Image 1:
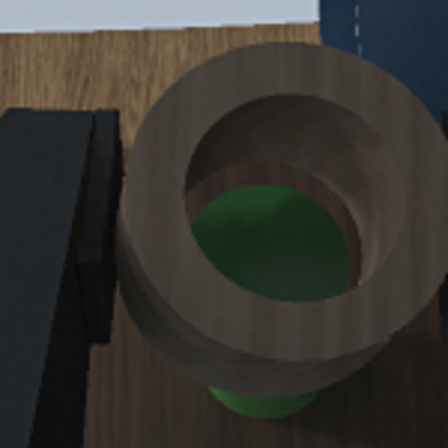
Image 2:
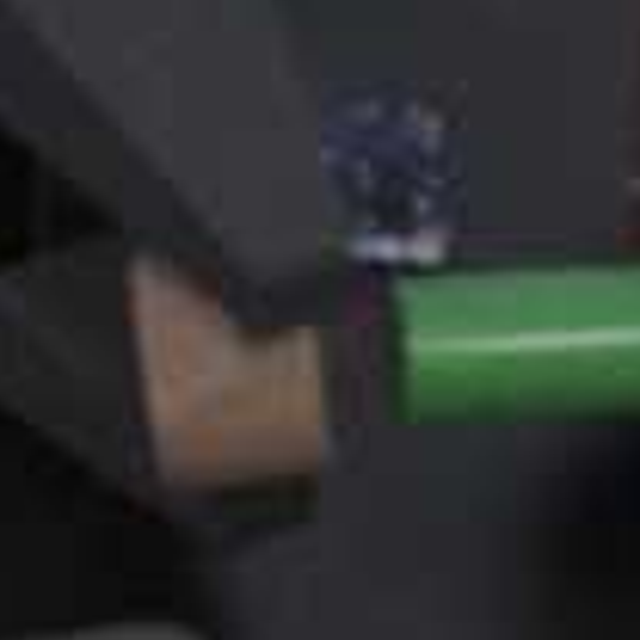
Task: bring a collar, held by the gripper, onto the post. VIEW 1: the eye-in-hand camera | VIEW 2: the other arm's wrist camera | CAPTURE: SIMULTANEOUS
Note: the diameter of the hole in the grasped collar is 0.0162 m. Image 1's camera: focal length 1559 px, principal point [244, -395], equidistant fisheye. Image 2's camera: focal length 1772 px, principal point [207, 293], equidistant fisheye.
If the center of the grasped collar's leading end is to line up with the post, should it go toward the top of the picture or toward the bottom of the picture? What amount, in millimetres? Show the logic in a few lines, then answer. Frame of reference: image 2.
Leading end at [309, 348], post at [392, 352]
Gap along the axis ≈ 8.4 mm
Pushed straight on, it lands at [390, 344]
Its miss has a component of 8.6 px toward the top of the picture
Scale that way ≈ 9.83 px/mm
Offset = 8.6 / 9.83 = 0.9 mm
Answer: down, 0.9 mm
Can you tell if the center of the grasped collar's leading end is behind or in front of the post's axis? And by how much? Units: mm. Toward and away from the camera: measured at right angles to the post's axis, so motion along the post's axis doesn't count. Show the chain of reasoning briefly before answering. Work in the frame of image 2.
Image 2: leading end at [309, 348], post at [392, 352]
Image 1: leading end at [265, 252], post at [264, 262]
Let g be the gap along the axis, d the offset away from image 2's camera, and s the offset downward in image 2
s ≈ -0.9 mm
In image 2 it looks 8.4 mm out along the axis: 0.98 g + 0.2 d = 8.4
In image 1 it looks 0.1 mm across the axis (right is positive): 0.74 d + 0.68 s = 0.1
Solving: g = 8.4 mm, d = 1.0 mm
Answer: behind, 1.0 mm
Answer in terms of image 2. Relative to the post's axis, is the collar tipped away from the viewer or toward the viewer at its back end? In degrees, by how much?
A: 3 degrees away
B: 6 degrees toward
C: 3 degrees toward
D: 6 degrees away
D
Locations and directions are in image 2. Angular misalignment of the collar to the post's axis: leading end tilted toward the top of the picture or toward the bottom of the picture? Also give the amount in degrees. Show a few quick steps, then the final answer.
Leading end at [309, 348]
10 mm back along its center line: [211, 362]
If it were straight, that would be at [211, 353]
The difference has a component of 9.5 px toward the bottom of the picture
At about 9.92 px/mm, that's 9.5 / 9.92 = 1.0 mm
Its back end leans asin(1.0 / 10) = 6° that way, so its leading end points toward the top of the picture
Answer: up, 6 degrees
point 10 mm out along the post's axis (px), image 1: [263, 233]
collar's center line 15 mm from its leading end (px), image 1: [292, 201]
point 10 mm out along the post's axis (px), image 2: [295, 357]
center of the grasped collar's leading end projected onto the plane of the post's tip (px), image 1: [265, 276]
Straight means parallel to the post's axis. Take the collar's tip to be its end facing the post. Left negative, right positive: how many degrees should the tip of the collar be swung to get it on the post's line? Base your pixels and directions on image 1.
8°
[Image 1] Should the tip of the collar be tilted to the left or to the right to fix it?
The tip should be tilted to the right.
